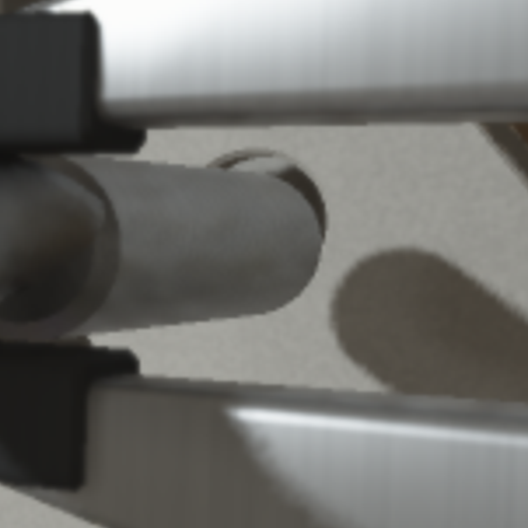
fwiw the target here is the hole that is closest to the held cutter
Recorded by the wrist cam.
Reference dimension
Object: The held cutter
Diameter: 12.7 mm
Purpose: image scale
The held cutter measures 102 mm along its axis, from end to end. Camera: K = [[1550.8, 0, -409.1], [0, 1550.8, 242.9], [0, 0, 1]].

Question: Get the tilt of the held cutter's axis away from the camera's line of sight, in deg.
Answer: 18

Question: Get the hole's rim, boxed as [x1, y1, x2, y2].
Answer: [184, 154, 325, 288]

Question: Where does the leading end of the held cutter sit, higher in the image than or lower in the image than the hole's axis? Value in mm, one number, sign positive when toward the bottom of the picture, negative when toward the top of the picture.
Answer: 2.3

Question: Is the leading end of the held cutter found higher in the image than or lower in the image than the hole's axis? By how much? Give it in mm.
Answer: 2.3 mm lower

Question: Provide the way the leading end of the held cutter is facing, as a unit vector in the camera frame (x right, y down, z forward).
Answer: [0.65, 0.00, 0.76]

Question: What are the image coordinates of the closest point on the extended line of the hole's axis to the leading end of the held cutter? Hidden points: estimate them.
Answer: [197, 218]

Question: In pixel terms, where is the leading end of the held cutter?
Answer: [249, 243]

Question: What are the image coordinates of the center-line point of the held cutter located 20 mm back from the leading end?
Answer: [165, 244]

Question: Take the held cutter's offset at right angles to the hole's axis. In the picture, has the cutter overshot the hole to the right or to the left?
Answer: It has overshot to the right.

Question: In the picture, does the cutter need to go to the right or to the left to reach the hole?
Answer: It needs to go to the left.

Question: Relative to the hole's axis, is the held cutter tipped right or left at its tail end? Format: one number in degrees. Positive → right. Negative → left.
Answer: -2

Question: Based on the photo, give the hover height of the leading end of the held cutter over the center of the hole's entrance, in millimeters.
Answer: 17.6

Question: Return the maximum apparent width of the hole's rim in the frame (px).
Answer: 141

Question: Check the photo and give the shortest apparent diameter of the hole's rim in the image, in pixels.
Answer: 134

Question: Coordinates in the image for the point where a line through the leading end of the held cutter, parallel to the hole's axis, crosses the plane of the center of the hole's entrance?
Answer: [301, 245]

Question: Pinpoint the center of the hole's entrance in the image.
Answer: [252, 221]
